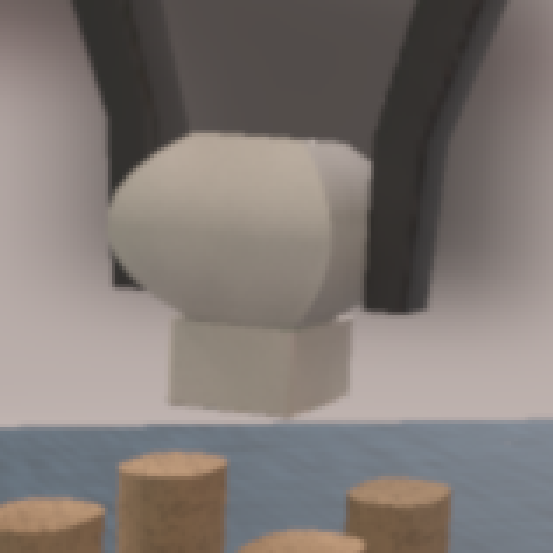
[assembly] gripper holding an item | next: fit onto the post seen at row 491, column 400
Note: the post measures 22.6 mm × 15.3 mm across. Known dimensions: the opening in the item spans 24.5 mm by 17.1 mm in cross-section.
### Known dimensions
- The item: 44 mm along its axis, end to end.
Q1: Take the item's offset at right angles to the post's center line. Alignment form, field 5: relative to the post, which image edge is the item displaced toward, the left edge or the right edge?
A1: Left edge

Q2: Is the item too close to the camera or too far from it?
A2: Too far

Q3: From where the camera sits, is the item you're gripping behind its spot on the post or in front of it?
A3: Behind
